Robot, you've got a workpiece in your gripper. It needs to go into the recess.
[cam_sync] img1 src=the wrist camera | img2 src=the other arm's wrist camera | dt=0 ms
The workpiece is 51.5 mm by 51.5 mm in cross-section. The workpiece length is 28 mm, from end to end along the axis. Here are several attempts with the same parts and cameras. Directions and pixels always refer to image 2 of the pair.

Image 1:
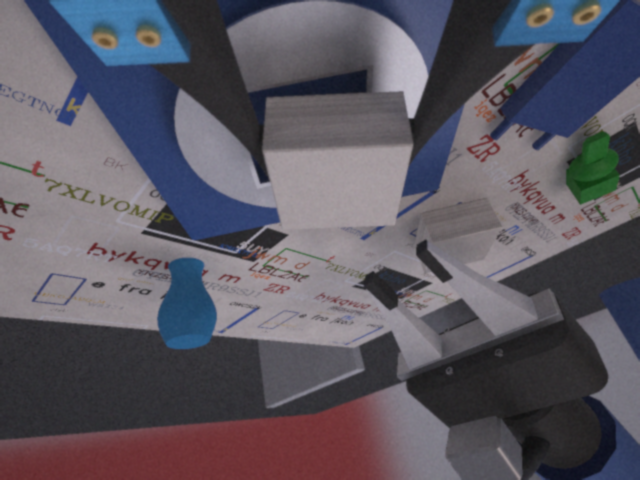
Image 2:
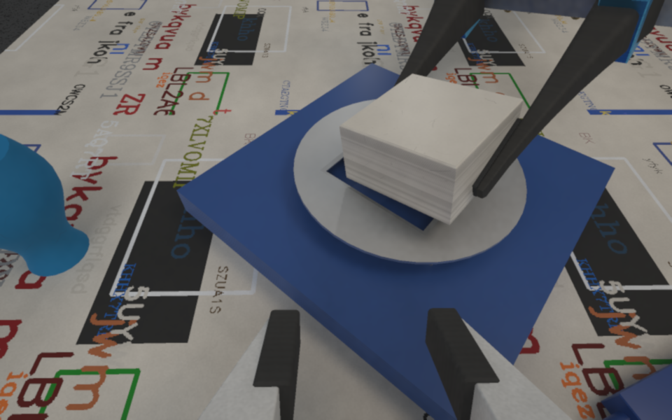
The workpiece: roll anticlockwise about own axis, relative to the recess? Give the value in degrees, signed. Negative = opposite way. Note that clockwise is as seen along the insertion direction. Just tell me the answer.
-1.5

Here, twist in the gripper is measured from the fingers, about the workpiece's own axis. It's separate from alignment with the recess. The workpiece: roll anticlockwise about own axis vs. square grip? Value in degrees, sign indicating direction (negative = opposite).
0.0

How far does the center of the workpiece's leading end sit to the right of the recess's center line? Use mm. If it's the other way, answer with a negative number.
10

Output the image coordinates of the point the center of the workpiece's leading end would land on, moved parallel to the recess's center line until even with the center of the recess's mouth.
(424, 178)

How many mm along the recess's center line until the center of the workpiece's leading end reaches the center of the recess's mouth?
7 mm

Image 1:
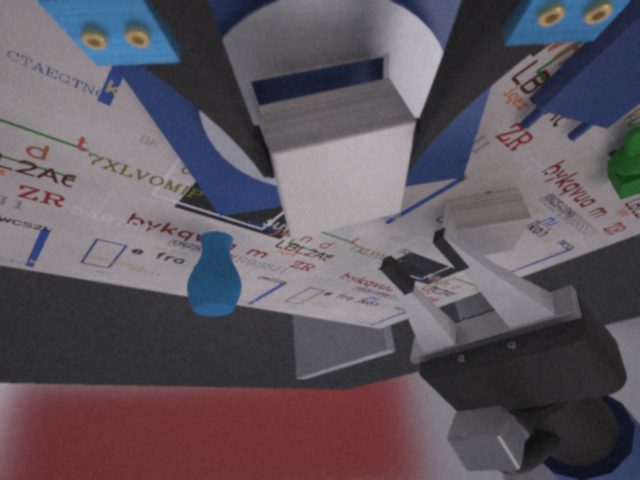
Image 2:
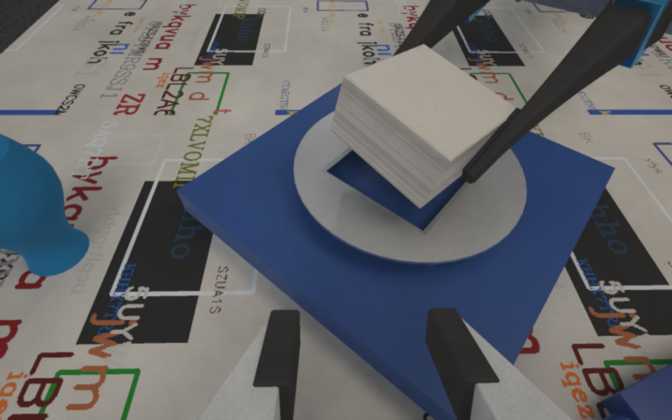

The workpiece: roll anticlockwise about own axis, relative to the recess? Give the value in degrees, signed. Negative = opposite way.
-5.4

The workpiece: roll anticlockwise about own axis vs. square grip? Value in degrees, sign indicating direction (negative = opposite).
0.9

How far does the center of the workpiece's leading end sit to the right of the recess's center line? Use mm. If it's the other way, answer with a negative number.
0

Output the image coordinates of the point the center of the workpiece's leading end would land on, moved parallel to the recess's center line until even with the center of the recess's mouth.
(404, 166)

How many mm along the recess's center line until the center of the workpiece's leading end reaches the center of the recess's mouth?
13 mm

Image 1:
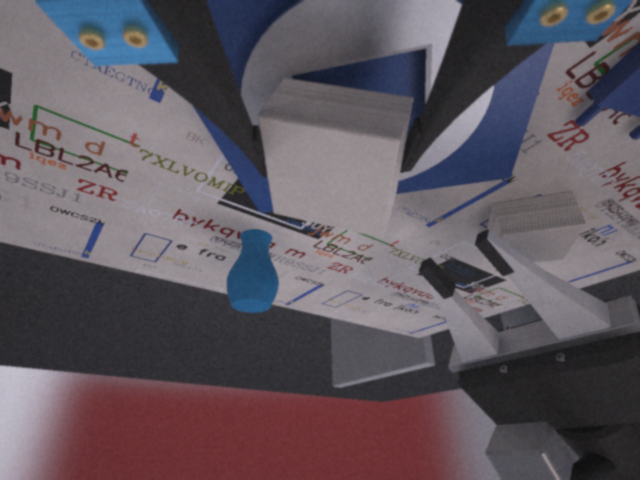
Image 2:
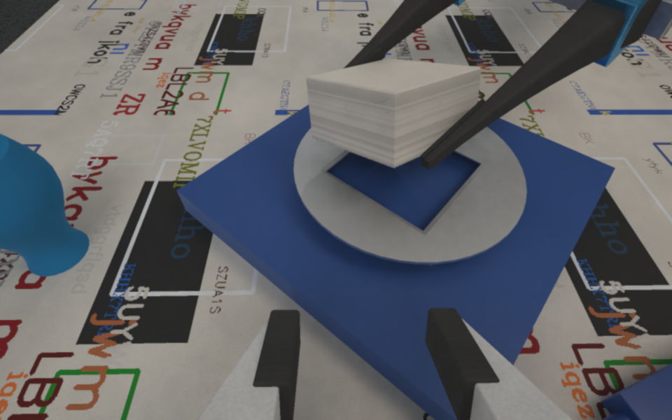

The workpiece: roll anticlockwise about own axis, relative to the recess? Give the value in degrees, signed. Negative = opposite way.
-9.8

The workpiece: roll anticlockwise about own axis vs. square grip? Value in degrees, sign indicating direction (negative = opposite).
-1.6

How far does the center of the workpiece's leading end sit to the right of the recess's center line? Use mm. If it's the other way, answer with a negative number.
-9

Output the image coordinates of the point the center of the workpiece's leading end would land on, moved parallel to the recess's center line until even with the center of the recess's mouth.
(387, 157)

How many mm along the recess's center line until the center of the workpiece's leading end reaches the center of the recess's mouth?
13 mm

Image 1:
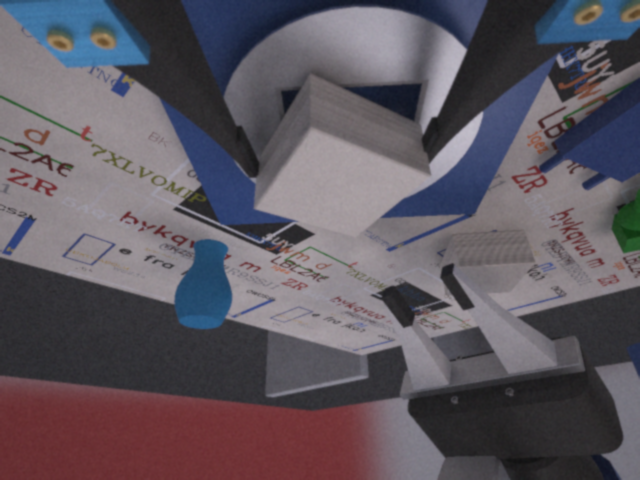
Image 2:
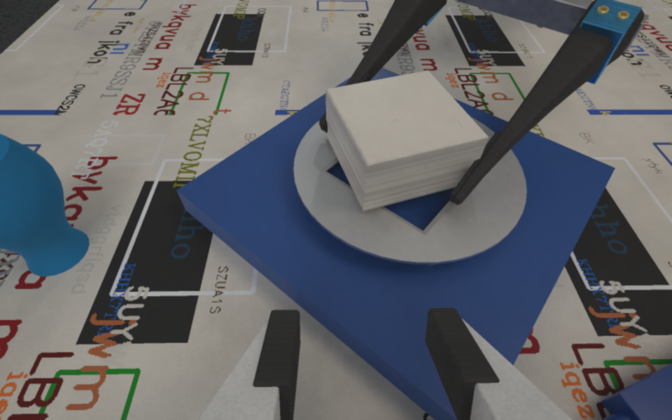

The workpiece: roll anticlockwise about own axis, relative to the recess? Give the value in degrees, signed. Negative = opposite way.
-31.5

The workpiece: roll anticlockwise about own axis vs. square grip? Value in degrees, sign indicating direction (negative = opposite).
-31.5

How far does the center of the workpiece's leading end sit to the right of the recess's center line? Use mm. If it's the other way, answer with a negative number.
-6

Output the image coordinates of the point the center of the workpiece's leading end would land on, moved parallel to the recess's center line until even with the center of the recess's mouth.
(393, 160)

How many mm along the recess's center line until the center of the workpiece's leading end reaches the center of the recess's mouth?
1 mm

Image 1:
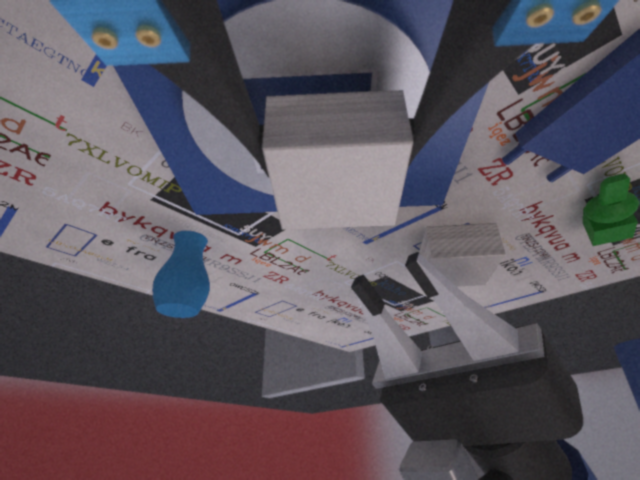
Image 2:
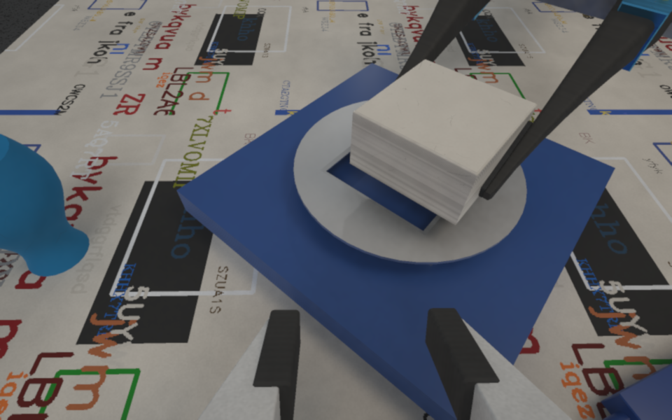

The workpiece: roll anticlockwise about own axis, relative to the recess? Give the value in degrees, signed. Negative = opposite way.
0.0

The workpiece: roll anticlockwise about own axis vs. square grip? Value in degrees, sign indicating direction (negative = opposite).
0.0

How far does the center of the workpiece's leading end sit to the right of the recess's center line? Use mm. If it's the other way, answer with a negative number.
11

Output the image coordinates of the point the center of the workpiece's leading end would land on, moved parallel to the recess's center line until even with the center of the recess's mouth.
(426, 176)

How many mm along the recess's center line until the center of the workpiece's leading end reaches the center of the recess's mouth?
10 mm

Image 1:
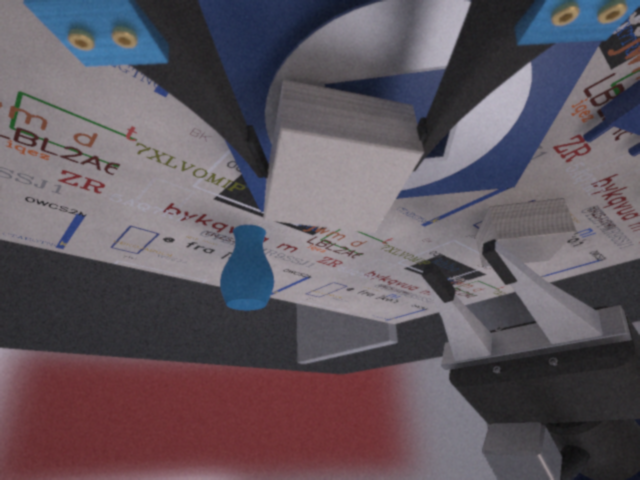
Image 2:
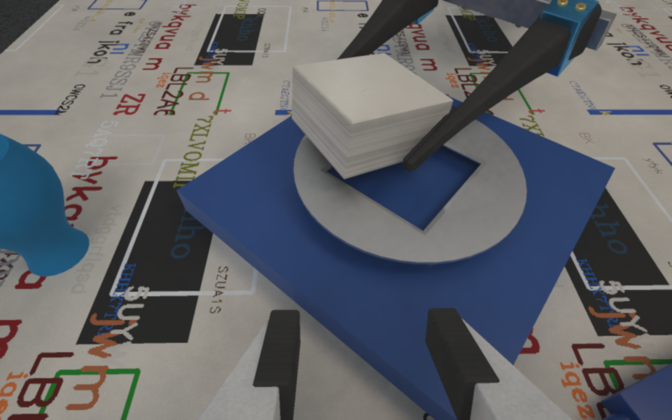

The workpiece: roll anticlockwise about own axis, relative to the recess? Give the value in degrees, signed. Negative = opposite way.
-20.2

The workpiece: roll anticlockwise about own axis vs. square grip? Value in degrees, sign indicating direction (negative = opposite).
-15.8

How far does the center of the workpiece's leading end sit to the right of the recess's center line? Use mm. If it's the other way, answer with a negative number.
-23

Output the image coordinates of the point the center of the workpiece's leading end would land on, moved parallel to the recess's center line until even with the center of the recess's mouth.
(361, 143)

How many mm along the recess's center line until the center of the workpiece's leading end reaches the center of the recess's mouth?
5 mm
